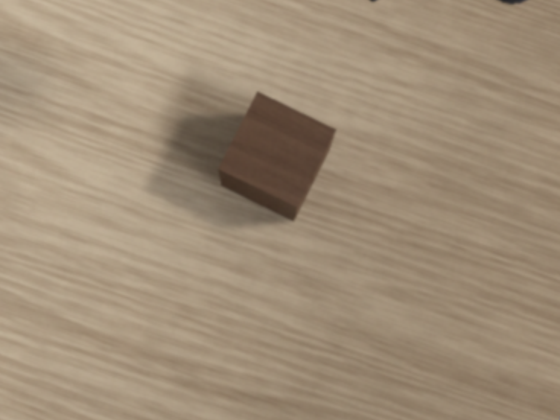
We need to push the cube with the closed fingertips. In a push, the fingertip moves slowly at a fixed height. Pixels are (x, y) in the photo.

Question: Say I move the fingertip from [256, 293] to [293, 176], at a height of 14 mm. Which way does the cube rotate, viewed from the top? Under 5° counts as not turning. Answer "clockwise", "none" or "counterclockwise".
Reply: counterclockwise
